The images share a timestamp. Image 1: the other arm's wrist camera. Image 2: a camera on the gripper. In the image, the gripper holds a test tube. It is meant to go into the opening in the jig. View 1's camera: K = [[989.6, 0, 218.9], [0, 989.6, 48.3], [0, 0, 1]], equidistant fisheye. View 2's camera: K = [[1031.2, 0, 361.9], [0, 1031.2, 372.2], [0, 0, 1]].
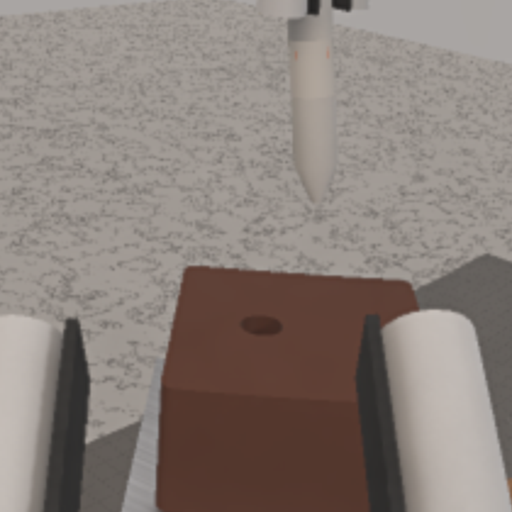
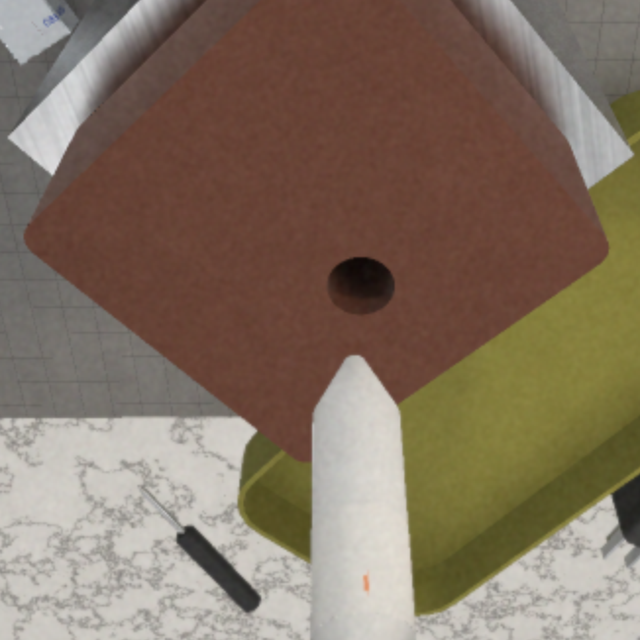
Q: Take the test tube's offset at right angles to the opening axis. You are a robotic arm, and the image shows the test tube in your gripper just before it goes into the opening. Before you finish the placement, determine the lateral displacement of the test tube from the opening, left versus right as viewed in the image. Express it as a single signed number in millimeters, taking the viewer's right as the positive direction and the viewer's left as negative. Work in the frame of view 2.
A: -1.1 mm
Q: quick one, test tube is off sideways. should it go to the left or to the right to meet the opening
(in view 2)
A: to the right
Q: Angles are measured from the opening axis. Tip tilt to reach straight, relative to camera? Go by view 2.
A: 9° away from the camera.
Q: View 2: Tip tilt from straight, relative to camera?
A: 9° toward the camera.
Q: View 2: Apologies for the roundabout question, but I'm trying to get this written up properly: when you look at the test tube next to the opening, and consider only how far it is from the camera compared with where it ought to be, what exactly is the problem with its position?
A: It's too close to the camera
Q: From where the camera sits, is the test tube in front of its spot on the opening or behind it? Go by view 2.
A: in front
